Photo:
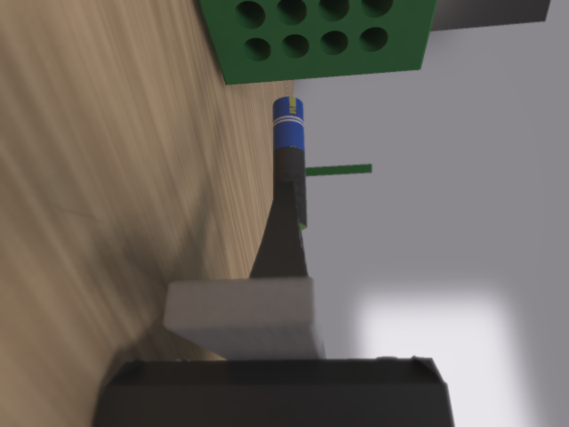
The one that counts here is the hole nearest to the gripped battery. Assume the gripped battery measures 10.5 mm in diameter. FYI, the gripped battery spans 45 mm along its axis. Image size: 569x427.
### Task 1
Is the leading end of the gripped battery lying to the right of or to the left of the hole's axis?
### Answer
Left

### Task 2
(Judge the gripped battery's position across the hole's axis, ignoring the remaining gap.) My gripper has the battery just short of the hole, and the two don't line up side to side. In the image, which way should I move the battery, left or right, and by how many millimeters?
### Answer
Right, 2.6 mm

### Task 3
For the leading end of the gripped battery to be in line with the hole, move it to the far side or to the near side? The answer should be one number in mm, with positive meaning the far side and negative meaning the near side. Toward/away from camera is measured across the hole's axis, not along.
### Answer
-0.1

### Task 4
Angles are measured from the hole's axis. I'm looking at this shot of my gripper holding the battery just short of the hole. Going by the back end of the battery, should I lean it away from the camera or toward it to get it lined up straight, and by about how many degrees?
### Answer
Toward the camera, 8°

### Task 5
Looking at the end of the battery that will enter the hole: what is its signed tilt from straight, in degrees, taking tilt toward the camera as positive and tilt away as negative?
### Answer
8°

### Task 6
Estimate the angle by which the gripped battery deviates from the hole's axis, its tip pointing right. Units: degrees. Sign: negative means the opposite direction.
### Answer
-1
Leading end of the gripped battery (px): x=288, y=104
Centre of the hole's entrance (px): x=295, y=46
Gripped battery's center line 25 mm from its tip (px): x=289, y=170
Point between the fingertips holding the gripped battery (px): x=289, y=198
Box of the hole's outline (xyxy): [280, 34, 309, 58]
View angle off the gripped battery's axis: 55°
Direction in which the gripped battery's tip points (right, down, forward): [-0.02, -0.94, 0.35]
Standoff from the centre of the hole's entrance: 29.1 mm
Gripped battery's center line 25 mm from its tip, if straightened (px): x=287, y=165
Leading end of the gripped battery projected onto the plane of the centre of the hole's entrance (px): x=288, y=47
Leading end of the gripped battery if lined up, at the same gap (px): x=295, y=104
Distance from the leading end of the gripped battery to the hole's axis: 2.6 mm
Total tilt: 8°
